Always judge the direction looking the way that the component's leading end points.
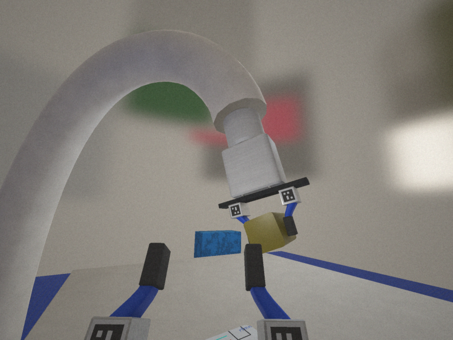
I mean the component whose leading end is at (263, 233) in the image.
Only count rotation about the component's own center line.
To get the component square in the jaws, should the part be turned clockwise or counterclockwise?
counterclockwise
